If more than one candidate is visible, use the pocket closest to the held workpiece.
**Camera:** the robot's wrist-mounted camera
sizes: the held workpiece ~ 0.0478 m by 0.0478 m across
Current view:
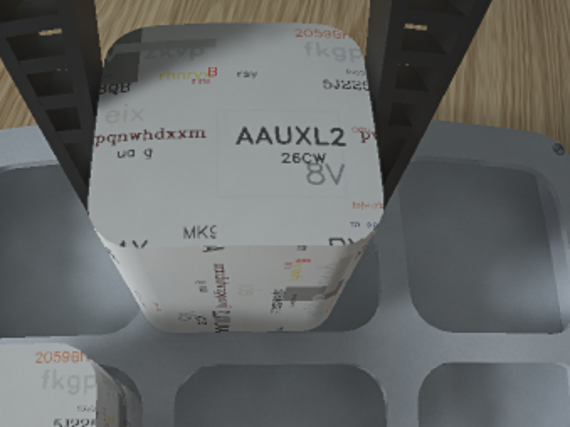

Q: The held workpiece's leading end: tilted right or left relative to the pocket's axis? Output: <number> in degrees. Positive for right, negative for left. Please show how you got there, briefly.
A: Leading end at (236,241)
50 mm back along its center line: (234,131)
If it were straight, that would be at (234,131)
The difference has a component of 0.0 px left
At about 5.71 px/mm, that's 0.0 / 5.71 = 0.0 mm
Its top leans asin(0.0 / 50) = 0° that way
Answer: 0
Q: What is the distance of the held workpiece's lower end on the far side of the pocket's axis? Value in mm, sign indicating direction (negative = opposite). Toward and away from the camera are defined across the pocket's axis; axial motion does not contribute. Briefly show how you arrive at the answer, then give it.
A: Leading end at (236,241), pocket at (277,234)
Gap along the axis ≈ 2.3 mm
Pushed straight in, it lands at (236,245)
Its miss has a component of 13.8 px toward the camera
Scale that way ≈ 3.49 px/mm
Offset = 13.8 / 3.49 = 4.0 mm
Answer: -4.0
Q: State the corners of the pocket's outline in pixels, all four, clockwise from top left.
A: (178,150), (366,151), (384,332), (174,333)
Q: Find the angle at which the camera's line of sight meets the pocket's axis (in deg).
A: 24
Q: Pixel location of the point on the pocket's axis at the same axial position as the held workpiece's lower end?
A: (277,230)
